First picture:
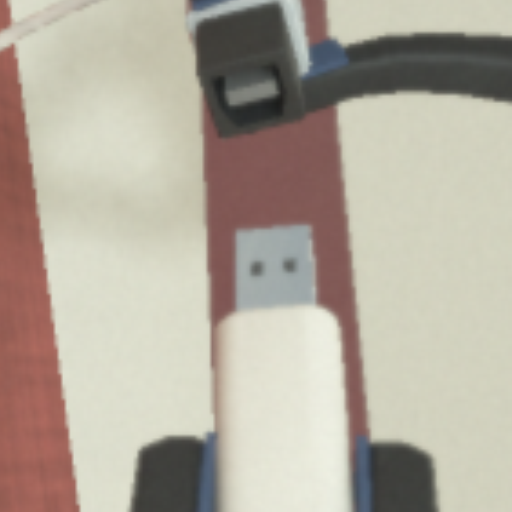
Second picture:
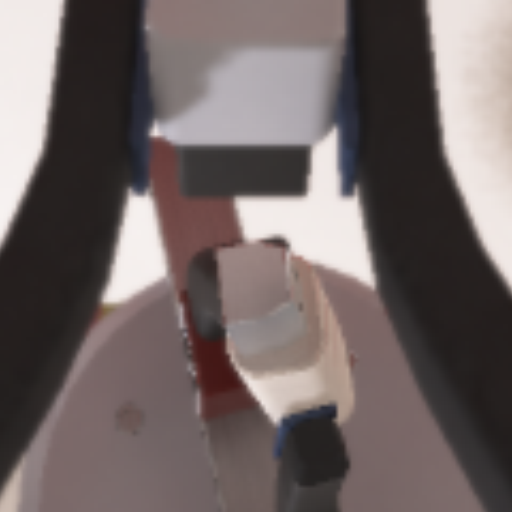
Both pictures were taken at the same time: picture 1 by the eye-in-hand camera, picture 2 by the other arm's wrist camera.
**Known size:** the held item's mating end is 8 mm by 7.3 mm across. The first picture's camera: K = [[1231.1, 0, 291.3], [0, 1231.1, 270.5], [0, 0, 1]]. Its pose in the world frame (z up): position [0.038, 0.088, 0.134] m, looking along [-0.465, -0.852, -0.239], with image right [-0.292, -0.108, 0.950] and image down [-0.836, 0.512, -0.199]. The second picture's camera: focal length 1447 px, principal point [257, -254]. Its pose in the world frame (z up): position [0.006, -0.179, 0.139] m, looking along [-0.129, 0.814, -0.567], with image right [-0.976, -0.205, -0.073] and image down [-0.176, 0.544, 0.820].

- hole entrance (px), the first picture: [251, 96]
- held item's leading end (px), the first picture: [275, 247]
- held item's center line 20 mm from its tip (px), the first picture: [281, 401]
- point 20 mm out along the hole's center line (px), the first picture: [257, 189]
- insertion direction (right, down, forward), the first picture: [-0.06, -0.64, 0.76]
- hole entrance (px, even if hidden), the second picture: [244, 135]
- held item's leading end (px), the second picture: [253, 279]
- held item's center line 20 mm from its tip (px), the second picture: [283, 333]
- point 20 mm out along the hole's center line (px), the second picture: [243, 228]
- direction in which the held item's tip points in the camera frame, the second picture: [-0.17, -0.59, -0.79]
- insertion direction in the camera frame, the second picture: [0.01, -0.66, -0.75]
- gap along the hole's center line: 29.8 mm
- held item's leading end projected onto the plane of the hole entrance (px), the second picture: [257, 149]
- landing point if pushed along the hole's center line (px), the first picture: [264, 101]

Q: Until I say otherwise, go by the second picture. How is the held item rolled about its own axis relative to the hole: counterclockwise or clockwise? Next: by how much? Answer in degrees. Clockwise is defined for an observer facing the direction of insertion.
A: 8° clockwise

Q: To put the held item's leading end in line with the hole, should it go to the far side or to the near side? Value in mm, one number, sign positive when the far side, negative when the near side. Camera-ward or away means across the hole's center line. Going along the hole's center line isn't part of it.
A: 1.3

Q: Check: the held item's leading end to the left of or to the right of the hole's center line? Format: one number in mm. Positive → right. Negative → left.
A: 1.2

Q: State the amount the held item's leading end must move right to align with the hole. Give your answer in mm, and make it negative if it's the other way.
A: -1.2

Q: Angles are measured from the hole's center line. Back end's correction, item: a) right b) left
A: b

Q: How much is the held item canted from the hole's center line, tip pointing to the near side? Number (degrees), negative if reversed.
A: 4

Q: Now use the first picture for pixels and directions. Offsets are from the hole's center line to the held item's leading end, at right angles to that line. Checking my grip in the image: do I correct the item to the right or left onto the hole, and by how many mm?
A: Left, 1.5 mm
